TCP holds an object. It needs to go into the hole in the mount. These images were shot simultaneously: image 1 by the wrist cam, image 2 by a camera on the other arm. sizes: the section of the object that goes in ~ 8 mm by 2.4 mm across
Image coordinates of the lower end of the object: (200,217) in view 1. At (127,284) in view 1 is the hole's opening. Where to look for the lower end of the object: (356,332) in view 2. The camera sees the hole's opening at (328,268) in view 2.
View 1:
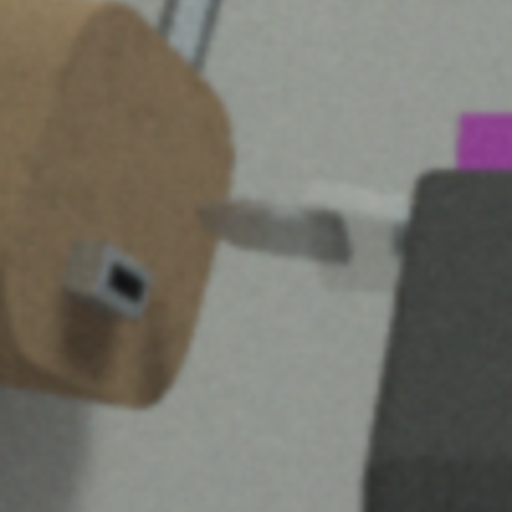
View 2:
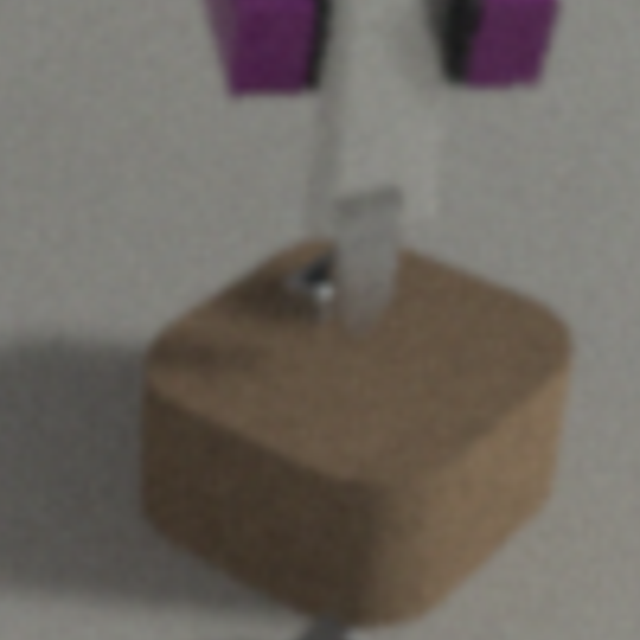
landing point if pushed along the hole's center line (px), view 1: (192,216)
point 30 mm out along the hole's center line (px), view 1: (382,326)
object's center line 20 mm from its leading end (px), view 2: (371,182)
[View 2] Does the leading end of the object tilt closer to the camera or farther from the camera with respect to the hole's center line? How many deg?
0°
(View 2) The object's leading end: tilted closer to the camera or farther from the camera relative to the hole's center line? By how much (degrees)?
0°
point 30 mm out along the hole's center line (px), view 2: (345,47)
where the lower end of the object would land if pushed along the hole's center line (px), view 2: (356,340)
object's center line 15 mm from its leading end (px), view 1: (318,234)
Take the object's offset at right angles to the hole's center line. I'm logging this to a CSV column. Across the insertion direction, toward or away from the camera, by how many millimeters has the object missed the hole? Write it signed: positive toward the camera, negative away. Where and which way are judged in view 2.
15
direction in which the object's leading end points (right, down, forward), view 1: [-0.96, -0.14, 0.25]
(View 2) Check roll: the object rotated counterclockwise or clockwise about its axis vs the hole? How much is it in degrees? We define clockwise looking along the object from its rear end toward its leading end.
Unclear from this view: probably between 42° clockwise and 13° clockwise. A closer look or another angle would help.
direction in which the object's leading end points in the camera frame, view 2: [-0.01, 0.86, 0.50]
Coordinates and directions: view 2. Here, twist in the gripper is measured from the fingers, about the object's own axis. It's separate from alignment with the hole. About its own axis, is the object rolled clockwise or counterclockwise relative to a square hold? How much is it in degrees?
Hard to tell from this view: probably between 2° clockwise and 27° counterclockwise. I'd look again from closer, or from another side.
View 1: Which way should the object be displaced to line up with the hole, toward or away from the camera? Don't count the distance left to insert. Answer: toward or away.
toward
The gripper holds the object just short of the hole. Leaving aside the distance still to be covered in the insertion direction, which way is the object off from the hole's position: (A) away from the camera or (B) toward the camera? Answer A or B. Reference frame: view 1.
A
